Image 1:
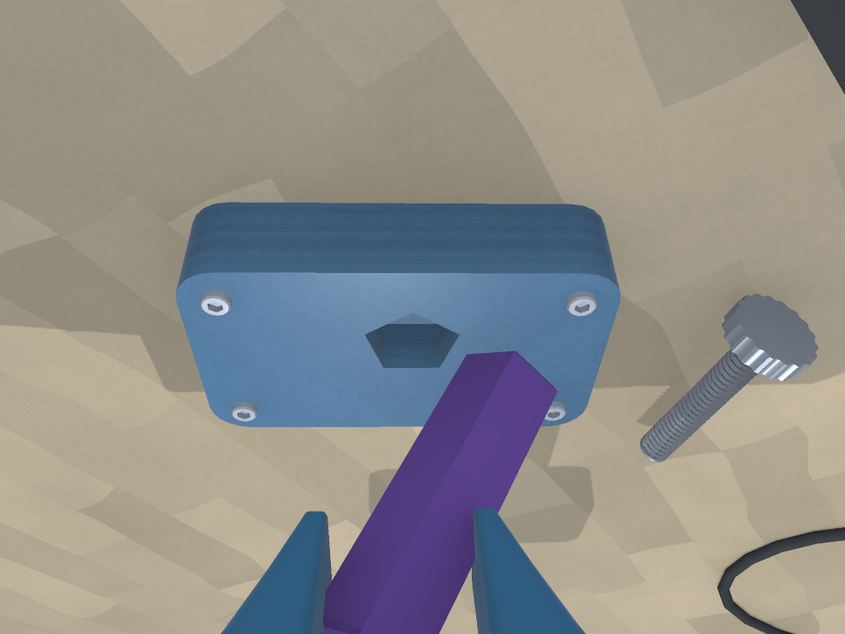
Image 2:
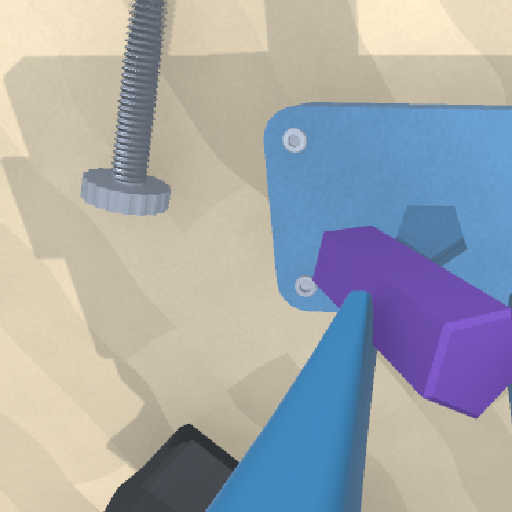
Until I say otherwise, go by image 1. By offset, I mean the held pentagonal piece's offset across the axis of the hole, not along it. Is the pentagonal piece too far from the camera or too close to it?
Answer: Too close to the camera, by 1 mm.
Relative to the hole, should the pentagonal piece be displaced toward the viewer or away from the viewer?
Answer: Away from the viewer
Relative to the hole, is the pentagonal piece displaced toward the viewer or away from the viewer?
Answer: Toward the viewer
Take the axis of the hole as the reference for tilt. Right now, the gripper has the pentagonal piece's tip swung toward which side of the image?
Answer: Right
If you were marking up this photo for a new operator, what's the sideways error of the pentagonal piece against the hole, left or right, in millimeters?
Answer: Right, 14 mm
